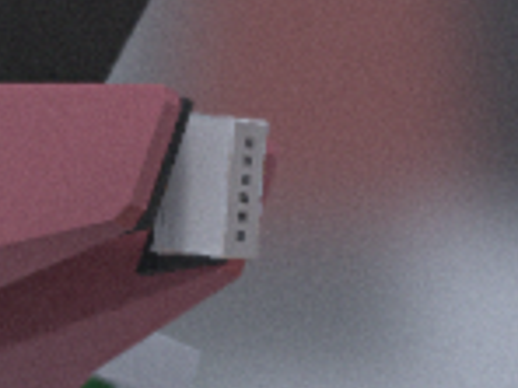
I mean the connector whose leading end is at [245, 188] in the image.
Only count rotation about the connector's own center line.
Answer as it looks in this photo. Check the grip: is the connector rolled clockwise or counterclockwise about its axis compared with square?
counterclockwise

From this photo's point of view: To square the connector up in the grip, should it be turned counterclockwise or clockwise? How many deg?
19 deg clockwise

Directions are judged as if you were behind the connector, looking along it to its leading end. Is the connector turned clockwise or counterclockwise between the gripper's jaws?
clockwise
